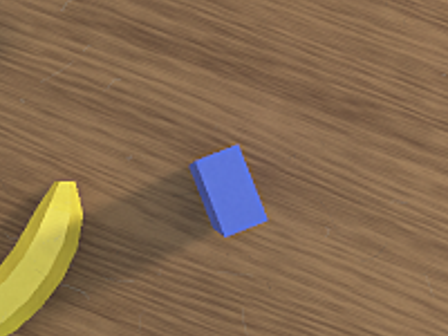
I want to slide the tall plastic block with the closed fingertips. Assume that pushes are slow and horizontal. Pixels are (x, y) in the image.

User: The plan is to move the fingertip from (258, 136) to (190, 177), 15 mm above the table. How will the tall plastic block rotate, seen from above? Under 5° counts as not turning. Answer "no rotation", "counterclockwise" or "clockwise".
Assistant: counterclockwise
